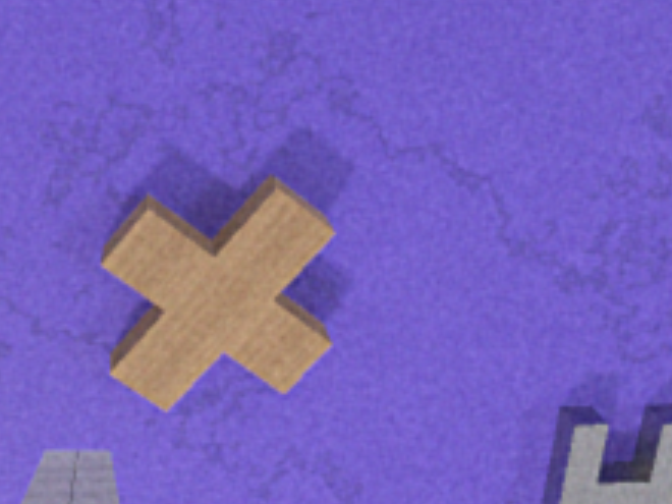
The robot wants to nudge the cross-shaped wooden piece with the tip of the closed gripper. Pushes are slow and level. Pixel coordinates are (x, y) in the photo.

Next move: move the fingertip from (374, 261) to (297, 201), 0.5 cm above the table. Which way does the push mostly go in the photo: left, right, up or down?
left

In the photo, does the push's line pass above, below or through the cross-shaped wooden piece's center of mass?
Above it

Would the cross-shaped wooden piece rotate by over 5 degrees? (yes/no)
yes
